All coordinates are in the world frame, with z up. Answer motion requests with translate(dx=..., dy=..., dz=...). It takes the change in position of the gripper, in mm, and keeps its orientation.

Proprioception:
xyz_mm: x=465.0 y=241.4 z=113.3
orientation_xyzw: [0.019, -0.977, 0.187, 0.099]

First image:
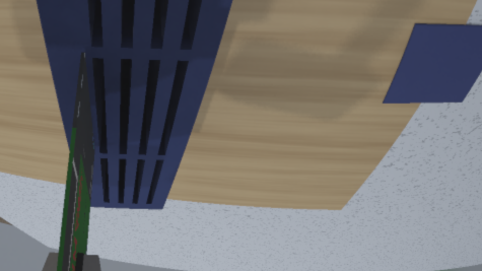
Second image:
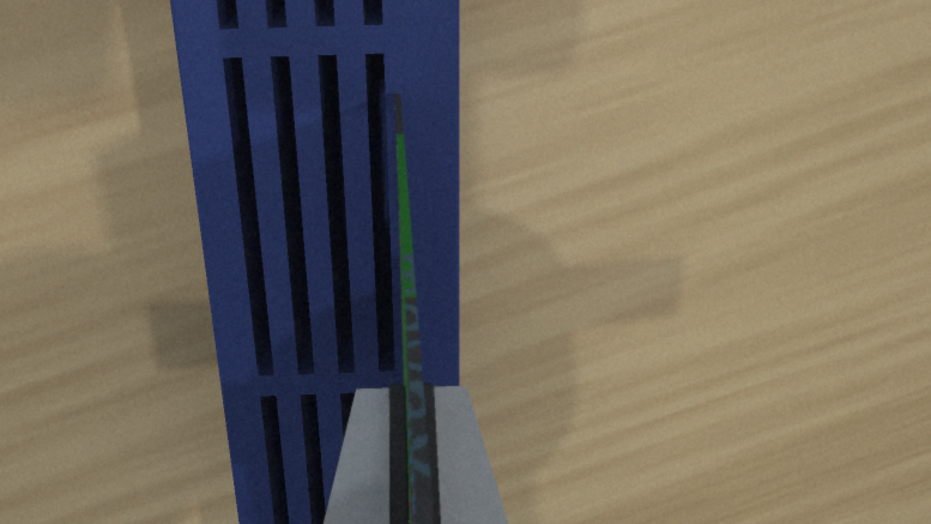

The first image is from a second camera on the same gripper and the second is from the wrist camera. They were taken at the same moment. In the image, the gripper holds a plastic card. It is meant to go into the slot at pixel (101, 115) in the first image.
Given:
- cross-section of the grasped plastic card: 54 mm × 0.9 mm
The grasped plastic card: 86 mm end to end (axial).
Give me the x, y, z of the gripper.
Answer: x=465.0 y=241.4 z=113.3
